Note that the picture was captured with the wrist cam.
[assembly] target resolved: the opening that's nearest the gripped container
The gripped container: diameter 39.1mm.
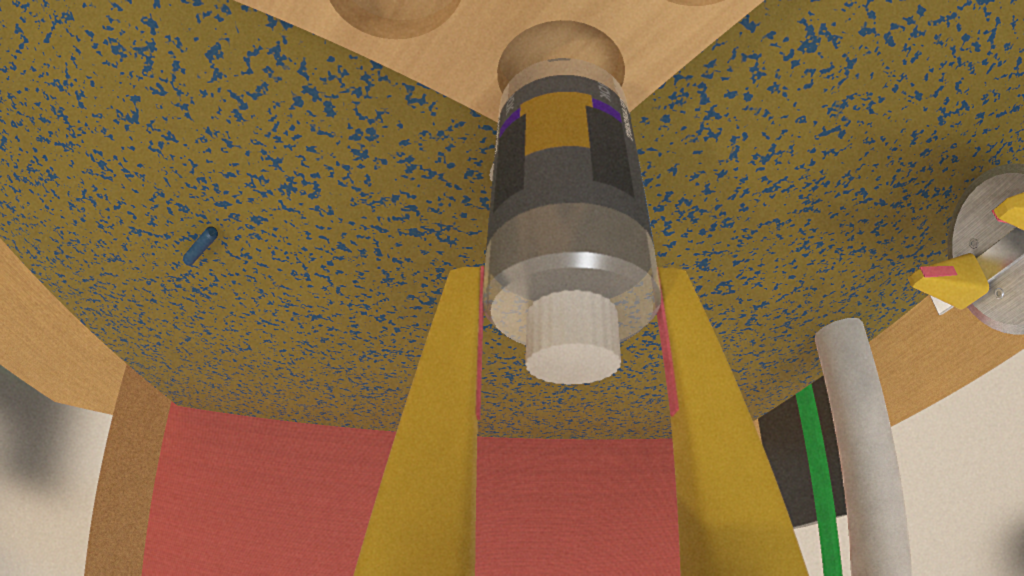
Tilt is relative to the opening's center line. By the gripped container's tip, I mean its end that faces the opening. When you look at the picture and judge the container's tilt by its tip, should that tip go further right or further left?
The tip should go further left.

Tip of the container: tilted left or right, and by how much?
Right by 2°

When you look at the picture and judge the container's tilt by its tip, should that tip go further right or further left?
The tip should go further left.

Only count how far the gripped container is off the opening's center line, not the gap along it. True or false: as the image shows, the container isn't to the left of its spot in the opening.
False

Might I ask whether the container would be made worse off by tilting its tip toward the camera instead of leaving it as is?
No

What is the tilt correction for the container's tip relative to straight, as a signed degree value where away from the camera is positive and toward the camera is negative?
-2°
